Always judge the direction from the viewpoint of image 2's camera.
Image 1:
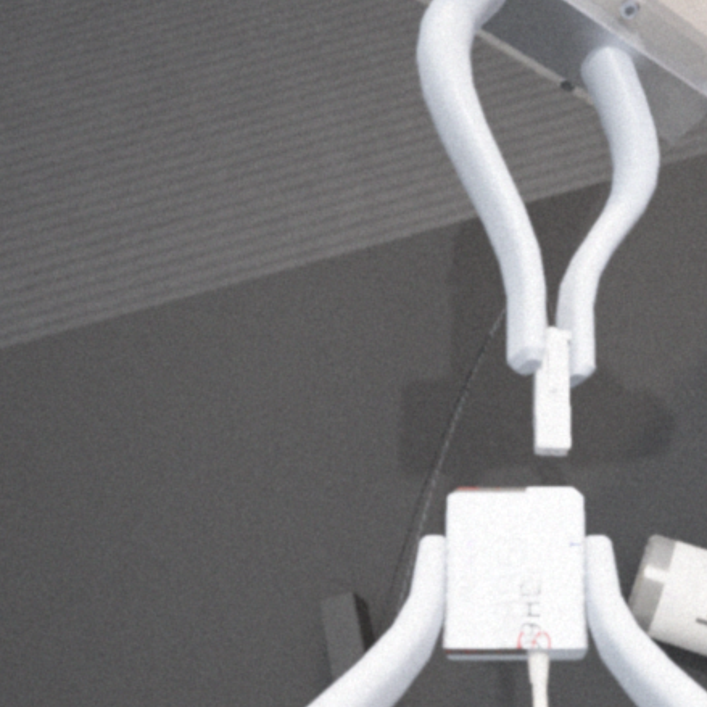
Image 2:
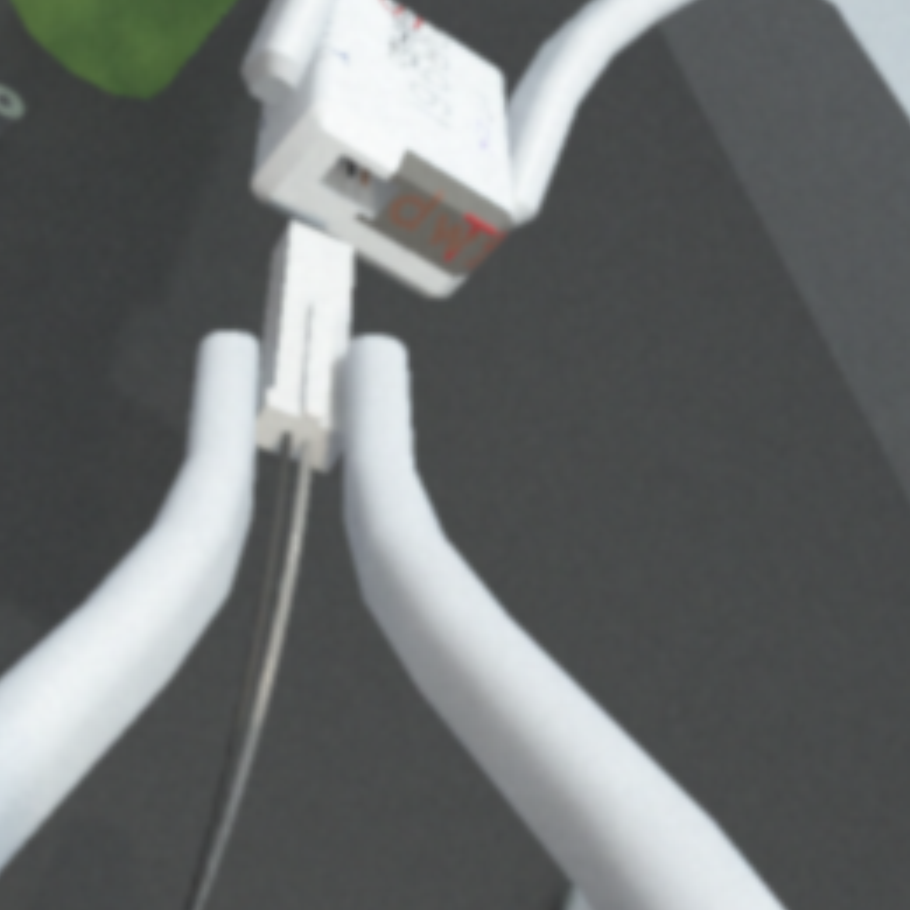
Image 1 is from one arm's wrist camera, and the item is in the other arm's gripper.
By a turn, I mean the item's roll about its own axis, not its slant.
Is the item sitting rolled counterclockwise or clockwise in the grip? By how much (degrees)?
25 deg clockwise
